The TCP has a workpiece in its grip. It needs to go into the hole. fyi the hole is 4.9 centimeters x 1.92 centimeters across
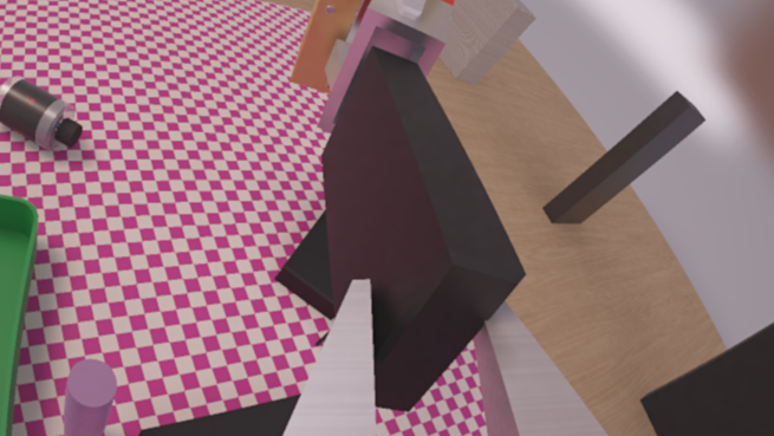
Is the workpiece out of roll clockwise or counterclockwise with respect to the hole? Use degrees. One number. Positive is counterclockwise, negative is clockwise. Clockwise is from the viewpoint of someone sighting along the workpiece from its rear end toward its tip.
-3
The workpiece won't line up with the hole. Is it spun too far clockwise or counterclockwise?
It's spun 3° too far clockwise.
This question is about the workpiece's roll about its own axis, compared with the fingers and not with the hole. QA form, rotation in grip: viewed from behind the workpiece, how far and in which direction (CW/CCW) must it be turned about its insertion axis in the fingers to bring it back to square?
24° CCW
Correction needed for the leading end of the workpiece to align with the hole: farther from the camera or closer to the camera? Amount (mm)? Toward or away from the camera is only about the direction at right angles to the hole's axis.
3.2 mm closer
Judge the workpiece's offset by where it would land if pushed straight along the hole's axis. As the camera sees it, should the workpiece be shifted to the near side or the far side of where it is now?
the near side
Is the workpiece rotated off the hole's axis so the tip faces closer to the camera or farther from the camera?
Farther
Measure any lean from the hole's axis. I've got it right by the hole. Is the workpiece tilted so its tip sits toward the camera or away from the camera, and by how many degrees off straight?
Tip away from the camera, 14°
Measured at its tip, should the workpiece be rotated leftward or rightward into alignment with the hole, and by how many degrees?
Rightward, 14°
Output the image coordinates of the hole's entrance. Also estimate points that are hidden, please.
[375, 87]
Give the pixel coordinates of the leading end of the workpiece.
[366, 108]
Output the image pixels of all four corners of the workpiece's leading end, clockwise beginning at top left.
[373, 49], [411, 63], [360, 162], [325, 151]
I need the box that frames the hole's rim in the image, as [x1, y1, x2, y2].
[332, 25, 426, 141]
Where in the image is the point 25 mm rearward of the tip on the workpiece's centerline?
[375, 140]
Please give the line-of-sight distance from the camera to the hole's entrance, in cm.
20.2 cm
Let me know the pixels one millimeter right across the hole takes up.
2.6
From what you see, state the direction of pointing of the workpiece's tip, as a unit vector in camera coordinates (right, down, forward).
[-0.11, -0.71, 0.70]
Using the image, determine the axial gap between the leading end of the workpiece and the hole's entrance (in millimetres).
10.5
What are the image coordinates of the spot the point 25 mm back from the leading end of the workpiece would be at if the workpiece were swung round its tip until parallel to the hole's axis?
[351, 149]
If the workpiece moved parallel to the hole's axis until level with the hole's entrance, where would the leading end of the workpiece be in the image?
[372, 93]
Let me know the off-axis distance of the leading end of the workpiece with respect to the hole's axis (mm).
3.2
